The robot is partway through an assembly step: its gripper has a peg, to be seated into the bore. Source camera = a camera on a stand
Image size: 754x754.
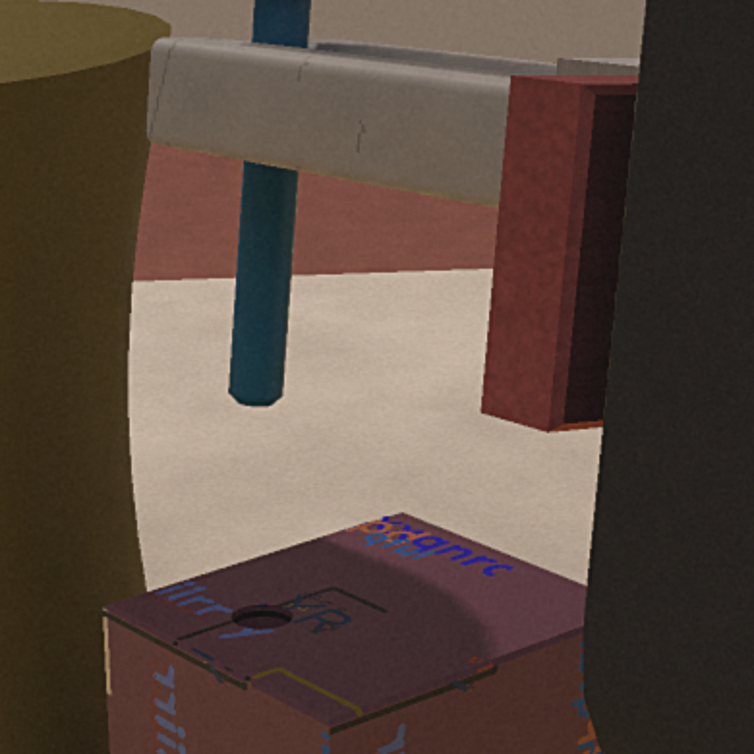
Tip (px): [255, 403]
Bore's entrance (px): [262, 616]
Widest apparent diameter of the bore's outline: 62 px
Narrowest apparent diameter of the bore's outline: 25 px
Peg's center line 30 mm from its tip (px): [277, 79]
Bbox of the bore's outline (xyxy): [231, 604, 293, 629]
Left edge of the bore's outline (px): [231, 617]
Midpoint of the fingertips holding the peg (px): [237, 89]
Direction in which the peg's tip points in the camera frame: [-0.04, 0.97, 0.22]
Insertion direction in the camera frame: [0.06, 0.94, 0.33]
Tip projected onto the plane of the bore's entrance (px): [260, 617]
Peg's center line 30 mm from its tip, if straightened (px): [247, 84]

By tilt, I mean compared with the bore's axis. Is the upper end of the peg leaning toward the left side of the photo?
No

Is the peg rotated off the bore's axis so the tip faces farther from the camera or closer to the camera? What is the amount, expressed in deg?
Closer, 7.3°

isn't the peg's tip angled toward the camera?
yes

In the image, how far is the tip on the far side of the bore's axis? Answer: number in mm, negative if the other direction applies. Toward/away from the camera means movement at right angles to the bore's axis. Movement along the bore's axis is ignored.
-0.2
